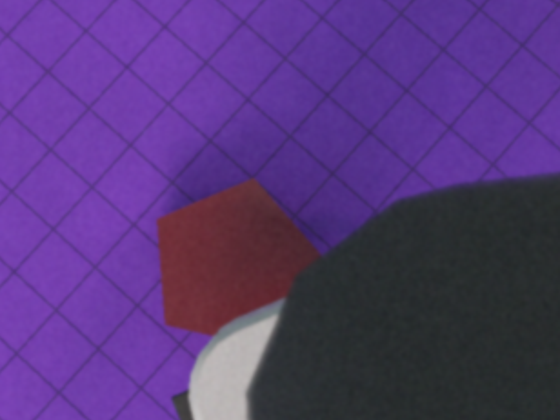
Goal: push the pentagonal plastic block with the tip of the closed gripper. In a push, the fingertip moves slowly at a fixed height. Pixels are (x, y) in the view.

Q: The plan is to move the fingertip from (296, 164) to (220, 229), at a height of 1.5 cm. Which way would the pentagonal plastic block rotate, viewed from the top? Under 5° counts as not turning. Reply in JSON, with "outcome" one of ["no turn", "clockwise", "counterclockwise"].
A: {"outcome": "counterclockwise"}
